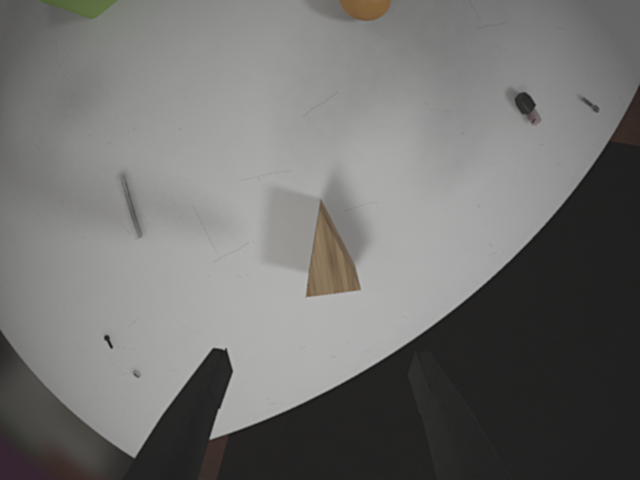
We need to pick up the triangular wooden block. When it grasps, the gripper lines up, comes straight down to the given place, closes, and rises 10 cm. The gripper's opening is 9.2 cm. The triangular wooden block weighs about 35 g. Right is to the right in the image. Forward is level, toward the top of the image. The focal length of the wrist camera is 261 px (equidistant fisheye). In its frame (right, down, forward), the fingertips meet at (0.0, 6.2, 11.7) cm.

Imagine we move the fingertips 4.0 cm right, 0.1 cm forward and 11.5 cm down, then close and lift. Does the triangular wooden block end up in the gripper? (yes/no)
no

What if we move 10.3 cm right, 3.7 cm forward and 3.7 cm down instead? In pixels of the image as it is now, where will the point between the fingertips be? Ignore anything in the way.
(489, 264)

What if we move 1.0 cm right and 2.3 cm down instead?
(339, 336)

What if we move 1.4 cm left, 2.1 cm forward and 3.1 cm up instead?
(280, 389)

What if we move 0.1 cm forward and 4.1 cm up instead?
(319, 439)
